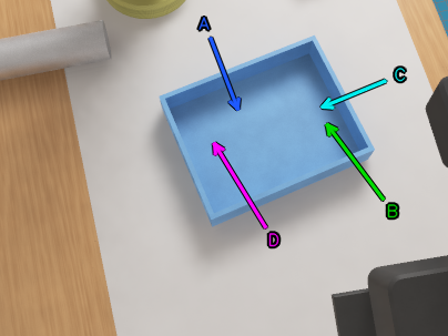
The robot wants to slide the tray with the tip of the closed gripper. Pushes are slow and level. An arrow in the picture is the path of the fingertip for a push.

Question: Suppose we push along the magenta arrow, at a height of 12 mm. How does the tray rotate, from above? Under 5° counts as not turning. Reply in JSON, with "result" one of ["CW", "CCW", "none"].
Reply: {"result": "CW"}
